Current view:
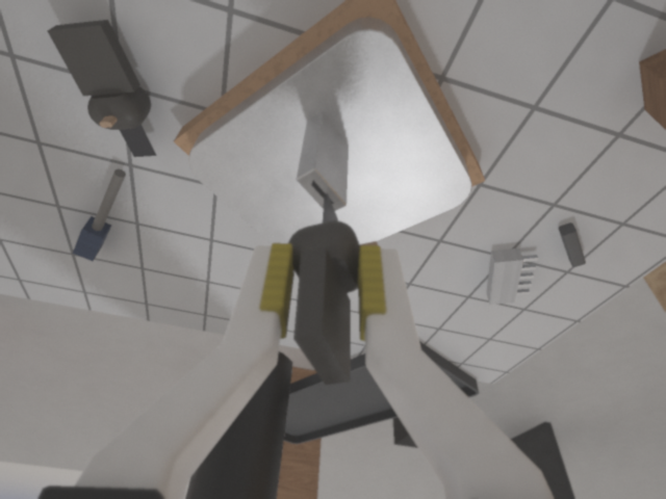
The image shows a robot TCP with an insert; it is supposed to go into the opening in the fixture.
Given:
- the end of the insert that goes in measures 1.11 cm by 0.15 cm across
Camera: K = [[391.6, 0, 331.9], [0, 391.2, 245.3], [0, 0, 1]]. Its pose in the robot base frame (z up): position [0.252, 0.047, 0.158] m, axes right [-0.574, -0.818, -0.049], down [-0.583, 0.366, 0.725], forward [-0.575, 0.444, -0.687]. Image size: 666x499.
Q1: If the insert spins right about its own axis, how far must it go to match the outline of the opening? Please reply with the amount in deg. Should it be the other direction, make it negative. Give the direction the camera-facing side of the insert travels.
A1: -17
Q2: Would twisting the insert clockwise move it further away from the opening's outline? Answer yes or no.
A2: Yes
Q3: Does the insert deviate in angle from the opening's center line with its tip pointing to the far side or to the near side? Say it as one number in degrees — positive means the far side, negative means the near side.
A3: +3
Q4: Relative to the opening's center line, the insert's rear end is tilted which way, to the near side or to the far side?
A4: near side
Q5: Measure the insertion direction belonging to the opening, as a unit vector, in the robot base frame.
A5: [0.00, 0.00, -1.00]
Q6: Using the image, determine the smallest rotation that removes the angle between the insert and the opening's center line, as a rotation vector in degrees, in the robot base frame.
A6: [-3, -1, 0]
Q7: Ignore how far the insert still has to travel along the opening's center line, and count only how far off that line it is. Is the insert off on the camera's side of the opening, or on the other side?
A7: the other side
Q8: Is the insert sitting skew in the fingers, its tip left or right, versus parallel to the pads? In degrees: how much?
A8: 0°
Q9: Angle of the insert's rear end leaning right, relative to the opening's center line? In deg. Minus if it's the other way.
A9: +1
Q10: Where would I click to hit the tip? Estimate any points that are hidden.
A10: [330, 206]
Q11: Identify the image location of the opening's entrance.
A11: [321, 193]
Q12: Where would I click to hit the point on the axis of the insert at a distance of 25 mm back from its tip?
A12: [328, 263]
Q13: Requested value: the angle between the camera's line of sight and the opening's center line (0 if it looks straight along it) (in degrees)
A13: 39
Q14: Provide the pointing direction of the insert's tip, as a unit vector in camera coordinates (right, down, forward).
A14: [0.02, -0.69, 0.72]
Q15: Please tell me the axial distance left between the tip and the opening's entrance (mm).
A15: 2.8
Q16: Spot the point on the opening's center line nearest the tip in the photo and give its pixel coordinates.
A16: [321, 199]
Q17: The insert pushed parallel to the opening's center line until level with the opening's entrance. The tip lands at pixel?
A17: [331, 200]
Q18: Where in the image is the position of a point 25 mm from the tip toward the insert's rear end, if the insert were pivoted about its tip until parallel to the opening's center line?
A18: [325, 265]
